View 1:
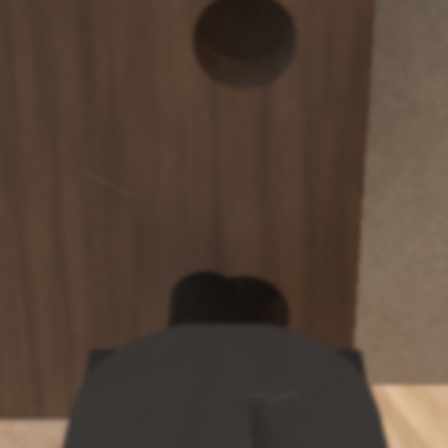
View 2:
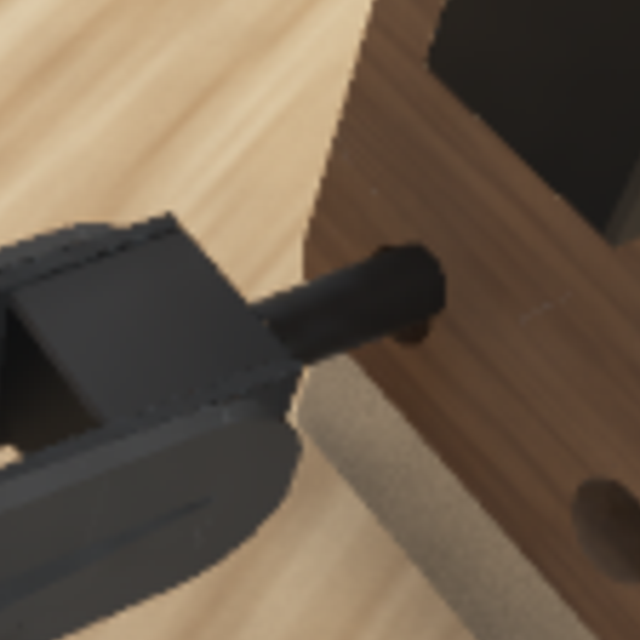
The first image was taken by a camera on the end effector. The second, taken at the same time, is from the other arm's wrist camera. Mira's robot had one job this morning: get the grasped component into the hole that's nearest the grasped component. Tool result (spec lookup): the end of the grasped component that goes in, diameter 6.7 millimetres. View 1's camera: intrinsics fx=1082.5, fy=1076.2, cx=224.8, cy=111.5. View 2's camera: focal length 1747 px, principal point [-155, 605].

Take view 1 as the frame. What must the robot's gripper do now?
Move the grasped component 4 mm to the right and 2 mm away from the viewer. Then push it straight in.
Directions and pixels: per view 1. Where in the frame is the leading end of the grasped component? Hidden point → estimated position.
[205, 300]
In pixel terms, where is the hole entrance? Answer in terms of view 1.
[242, 315]
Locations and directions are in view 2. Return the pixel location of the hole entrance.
[398, 296]
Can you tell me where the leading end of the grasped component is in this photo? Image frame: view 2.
[420, 280]
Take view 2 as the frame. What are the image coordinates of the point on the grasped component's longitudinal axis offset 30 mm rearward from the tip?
[114, 398]
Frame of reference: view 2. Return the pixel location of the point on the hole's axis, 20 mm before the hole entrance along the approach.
[202, 371]
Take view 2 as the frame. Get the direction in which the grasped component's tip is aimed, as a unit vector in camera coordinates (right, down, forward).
[0.90, -0.36, 0.24]
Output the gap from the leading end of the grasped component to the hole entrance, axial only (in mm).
0 mm
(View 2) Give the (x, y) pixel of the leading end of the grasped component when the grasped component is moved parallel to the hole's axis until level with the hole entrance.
[421, 279]
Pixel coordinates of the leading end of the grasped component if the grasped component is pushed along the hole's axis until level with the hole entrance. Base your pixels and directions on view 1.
[205, 299]
